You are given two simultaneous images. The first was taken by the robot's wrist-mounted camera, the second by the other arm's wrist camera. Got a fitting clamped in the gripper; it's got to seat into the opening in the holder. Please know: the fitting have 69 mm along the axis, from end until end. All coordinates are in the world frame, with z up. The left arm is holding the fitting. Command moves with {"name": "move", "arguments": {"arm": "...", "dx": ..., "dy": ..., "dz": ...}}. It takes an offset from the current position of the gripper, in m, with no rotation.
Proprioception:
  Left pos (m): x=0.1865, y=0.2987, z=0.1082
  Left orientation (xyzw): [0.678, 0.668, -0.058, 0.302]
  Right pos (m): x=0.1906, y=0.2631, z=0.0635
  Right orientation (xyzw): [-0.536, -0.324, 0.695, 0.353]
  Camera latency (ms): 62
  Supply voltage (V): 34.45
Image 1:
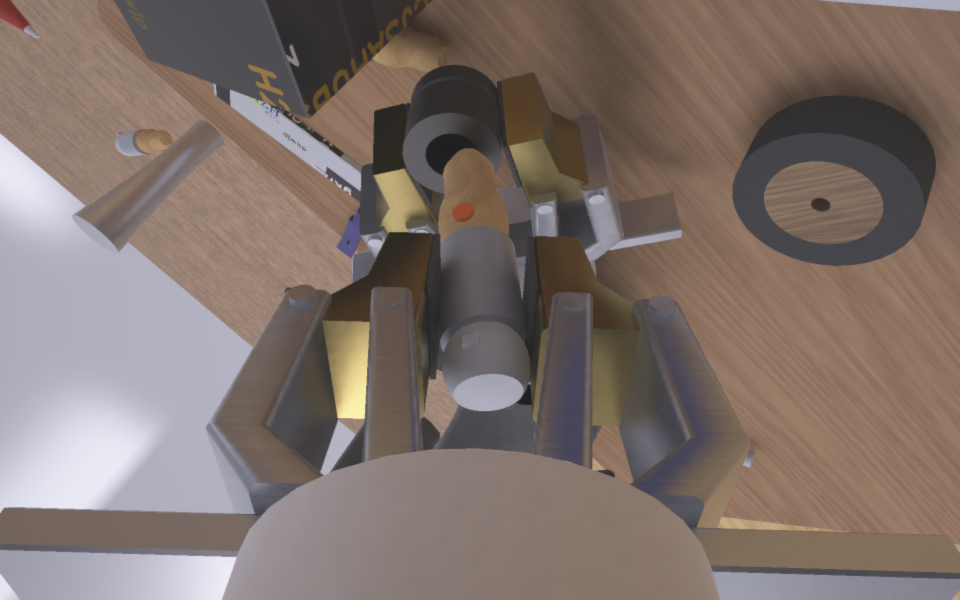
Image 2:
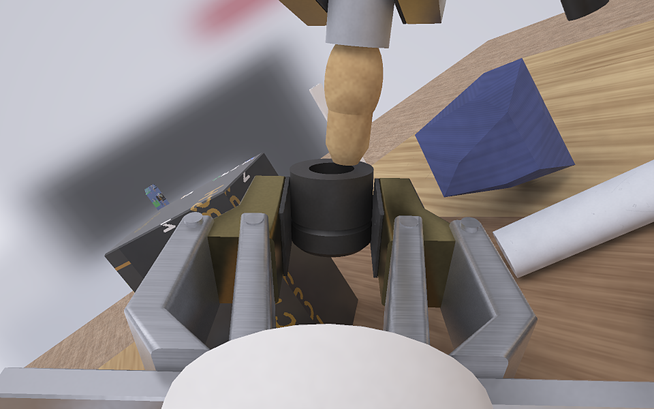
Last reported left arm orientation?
[0.678, 0.668, -0.058, 0.302]
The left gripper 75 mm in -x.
{"name": "move", "arguments": {"arm": "left", "dx": -0.0750, "dy": 0.0000, "dz": 0.0000}}
